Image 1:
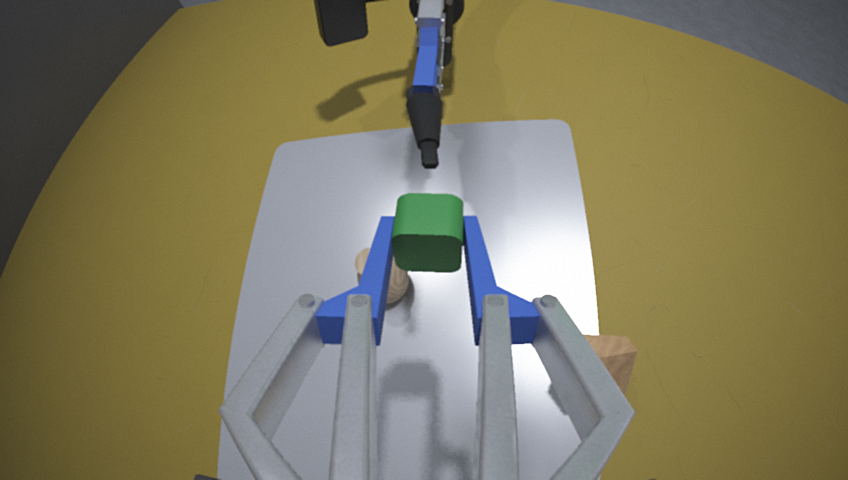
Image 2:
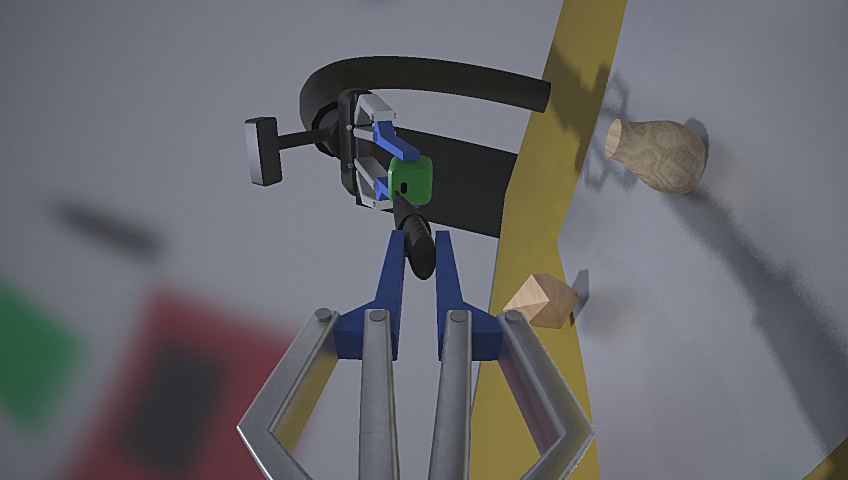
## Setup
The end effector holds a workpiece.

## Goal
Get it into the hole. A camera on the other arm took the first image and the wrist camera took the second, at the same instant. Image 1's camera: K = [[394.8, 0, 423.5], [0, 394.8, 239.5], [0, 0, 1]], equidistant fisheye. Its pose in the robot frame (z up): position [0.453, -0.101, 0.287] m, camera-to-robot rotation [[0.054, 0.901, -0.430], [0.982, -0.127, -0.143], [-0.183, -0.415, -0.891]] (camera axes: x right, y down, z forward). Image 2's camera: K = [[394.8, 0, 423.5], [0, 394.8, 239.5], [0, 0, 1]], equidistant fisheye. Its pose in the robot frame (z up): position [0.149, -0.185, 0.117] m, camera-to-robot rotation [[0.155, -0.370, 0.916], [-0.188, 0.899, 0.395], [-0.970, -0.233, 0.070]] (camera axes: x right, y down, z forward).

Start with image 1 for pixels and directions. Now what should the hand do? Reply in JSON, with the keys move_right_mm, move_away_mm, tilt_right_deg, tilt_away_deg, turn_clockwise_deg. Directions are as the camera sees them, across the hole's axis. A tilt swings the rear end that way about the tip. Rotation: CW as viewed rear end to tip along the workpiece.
{"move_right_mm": 2.9, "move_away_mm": 3.4, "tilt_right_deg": 6, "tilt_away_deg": -12, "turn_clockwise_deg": 2}
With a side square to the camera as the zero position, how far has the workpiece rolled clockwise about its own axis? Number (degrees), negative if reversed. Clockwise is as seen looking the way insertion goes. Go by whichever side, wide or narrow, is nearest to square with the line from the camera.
-5.0
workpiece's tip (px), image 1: (430, 166)
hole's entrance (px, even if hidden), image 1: (434, 205)
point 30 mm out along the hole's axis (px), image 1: (438, 153)
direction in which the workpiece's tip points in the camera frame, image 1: [0.04, 0.70, -0.71]
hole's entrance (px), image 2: (403, 188)
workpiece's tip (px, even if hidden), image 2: (395, 195)
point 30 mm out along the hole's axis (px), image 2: (400, 209)
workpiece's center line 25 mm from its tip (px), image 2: (401, 209)
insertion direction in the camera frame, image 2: [0.01, -0.49, 0.87]
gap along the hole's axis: 18 mm
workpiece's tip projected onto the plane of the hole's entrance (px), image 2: (397, 183)
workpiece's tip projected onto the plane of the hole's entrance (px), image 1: (427, 199)
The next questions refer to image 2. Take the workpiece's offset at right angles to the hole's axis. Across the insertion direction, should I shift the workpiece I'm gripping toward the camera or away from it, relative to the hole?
I should shift it away from the camera.
